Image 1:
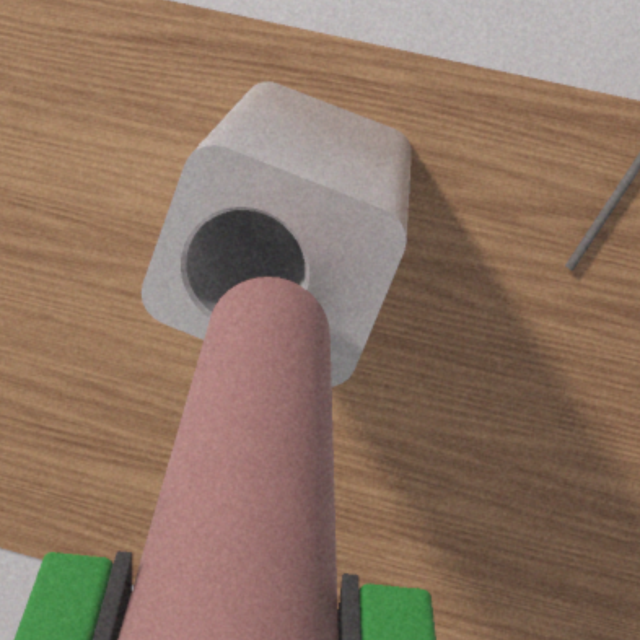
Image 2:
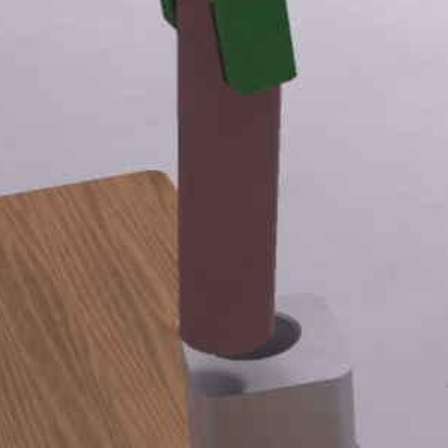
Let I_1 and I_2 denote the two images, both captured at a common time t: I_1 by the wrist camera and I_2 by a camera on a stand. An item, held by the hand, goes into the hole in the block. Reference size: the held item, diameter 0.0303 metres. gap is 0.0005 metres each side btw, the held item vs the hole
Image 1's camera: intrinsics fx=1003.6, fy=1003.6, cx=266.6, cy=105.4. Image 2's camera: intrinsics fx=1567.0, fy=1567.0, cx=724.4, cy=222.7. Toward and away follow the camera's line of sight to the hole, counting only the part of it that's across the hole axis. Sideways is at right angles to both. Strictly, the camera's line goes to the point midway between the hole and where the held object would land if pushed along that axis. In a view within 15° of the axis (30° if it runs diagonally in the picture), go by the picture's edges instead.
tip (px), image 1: (268, 335)
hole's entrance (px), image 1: (244, 269)
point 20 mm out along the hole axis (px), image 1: (229, 300)
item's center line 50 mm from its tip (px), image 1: (256, 434)
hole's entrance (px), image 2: (251, 334)
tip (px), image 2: (226, 328)
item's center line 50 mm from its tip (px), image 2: (228, 199)
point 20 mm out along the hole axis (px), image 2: (247, 284)
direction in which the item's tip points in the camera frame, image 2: [-0.17, 0.85, 0.50]
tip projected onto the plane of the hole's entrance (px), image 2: (229, 356)
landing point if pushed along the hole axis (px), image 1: (275, 317)
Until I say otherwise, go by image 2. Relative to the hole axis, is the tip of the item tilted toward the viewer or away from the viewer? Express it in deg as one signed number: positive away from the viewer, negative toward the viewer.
4.3
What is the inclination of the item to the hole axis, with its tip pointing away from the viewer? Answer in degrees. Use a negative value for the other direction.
4.3
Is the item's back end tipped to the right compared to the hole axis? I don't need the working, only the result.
yes
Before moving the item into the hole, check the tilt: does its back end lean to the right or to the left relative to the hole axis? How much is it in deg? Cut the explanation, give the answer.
right, 4.6°
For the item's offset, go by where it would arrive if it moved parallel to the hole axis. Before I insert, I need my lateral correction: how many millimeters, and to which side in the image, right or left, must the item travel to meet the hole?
8 mm, right
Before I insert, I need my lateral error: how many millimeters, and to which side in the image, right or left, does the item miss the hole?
8 mm, left
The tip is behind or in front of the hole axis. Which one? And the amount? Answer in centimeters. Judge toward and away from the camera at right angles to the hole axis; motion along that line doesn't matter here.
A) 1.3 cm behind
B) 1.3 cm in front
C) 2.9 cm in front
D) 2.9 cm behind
B
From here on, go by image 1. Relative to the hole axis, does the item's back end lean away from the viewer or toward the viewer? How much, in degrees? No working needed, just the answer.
toward, 4.3°
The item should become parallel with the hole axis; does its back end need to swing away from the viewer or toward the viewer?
away
